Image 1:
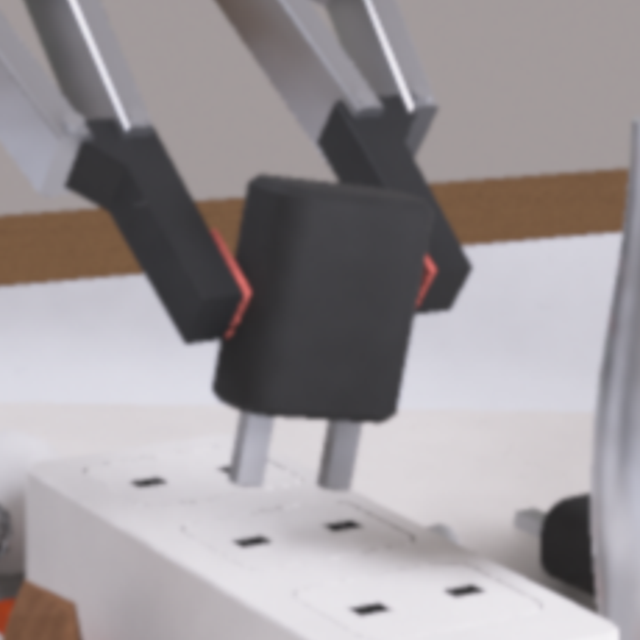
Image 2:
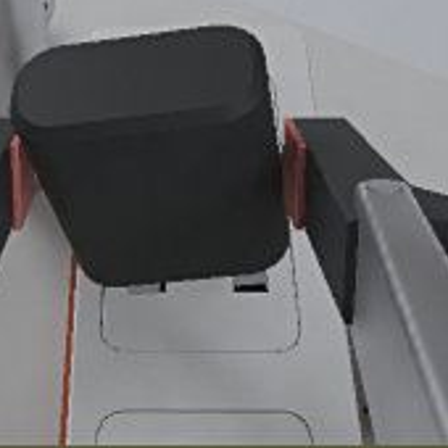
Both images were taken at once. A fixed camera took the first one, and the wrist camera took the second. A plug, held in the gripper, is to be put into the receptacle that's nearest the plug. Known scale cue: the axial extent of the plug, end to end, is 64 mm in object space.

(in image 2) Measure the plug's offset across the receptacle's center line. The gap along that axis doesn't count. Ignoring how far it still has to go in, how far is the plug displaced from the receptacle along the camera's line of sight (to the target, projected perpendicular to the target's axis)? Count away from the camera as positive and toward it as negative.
-5.2 mm
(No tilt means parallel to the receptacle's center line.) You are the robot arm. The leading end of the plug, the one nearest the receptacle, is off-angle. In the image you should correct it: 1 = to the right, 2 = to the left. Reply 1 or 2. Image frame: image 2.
2
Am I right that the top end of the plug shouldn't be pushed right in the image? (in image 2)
No
